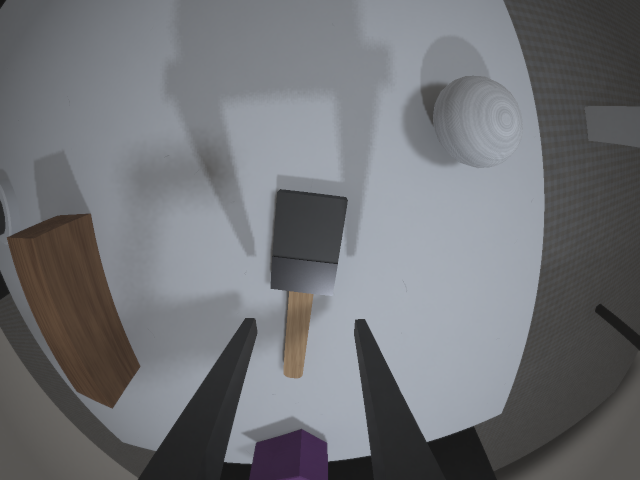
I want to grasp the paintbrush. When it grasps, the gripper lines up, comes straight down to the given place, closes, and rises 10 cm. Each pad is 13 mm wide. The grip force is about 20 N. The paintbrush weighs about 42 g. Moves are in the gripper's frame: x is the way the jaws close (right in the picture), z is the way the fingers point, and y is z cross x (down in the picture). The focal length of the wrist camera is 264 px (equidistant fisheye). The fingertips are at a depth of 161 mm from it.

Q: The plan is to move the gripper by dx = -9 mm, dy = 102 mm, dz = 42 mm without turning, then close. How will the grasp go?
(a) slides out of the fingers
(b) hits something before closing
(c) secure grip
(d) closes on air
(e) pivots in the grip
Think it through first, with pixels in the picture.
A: Open fingertips: (270, 377) and (333, 379)
Their height above the table: 3 mm
Way in: clear.
Between the pads: nothing. They close 5 mm to the side of it.
Answer: d

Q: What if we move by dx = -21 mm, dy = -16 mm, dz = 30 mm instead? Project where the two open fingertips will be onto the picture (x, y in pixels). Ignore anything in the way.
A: (234, 281) and (321, 282)

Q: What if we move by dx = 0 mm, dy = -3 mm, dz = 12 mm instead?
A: (259, 311) and (352, 311)

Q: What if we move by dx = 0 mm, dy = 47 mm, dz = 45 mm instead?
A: (273, 335) and (345, 336)

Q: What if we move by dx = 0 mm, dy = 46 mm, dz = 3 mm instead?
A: (265, 369) and (349, 371)

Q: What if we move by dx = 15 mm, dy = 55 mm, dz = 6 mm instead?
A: (286, 375) and (367, 374)

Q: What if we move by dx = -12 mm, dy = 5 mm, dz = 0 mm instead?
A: (239, 329) and (335, 331)

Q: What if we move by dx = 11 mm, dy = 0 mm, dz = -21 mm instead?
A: (268, 346) and (377, 346)
